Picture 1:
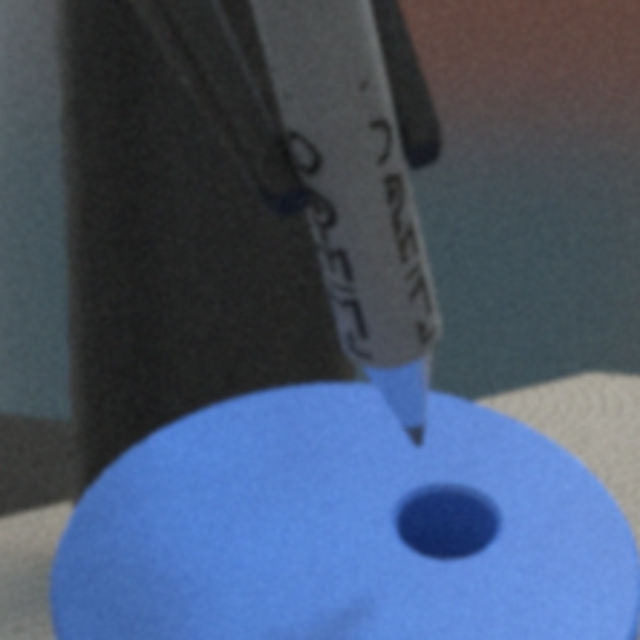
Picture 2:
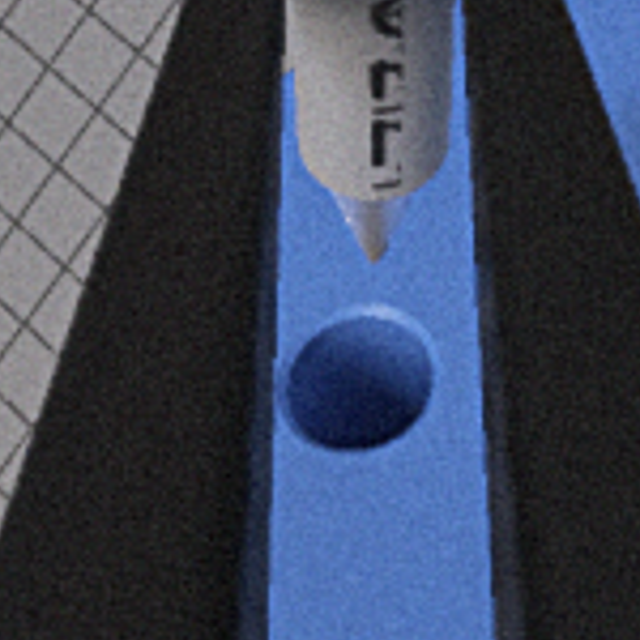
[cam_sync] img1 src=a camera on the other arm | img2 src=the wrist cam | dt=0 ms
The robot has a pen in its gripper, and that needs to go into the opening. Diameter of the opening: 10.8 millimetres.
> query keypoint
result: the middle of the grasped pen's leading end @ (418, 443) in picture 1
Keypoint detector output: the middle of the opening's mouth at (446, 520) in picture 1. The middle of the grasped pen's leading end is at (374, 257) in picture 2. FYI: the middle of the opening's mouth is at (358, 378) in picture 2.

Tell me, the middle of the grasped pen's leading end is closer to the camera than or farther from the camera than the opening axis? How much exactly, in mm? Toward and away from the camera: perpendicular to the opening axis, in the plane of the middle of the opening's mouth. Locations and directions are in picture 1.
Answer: 2.9 mm closer

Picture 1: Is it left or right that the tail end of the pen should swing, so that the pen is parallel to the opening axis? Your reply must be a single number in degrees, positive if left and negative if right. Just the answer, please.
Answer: -10.7

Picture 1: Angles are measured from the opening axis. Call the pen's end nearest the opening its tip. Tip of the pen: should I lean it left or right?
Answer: Left.

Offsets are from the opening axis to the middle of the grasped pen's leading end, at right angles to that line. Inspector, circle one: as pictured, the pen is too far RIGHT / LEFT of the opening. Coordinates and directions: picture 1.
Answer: Left

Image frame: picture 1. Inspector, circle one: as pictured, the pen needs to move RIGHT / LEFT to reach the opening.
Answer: Right

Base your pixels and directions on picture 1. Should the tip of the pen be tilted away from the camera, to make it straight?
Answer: No

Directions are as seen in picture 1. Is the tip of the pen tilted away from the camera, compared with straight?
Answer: Yes

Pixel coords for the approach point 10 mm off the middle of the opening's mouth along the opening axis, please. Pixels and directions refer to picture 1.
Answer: (448, 449)

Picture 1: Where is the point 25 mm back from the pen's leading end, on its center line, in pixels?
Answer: (371, 251)

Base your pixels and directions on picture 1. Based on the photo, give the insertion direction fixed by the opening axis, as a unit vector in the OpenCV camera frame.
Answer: [-0.04, 0.70, 0.71]

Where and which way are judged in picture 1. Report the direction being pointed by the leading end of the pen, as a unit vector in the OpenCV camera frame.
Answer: [0.15, 0.65, 0.74]

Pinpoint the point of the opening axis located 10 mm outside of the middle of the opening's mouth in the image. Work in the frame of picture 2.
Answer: (328, 307)

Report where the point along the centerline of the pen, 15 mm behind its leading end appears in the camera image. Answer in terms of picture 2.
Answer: (374, 132)

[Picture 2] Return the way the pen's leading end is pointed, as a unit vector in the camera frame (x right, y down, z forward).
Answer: [-0.01, 0.63, 0.78]

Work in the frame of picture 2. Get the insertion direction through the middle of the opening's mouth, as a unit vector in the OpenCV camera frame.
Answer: [0.18, 0.63, 0.76]

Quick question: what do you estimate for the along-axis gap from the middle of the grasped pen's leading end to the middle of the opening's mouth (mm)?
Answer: 13.1

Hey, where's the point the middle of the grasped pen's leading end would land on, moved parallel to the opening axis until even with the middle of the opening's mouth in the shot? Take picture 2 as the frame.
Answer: (410, 352)

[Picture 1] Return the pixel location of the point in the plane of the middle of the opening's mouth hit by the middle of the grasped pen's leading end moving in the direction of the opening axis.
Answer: (417, 538)
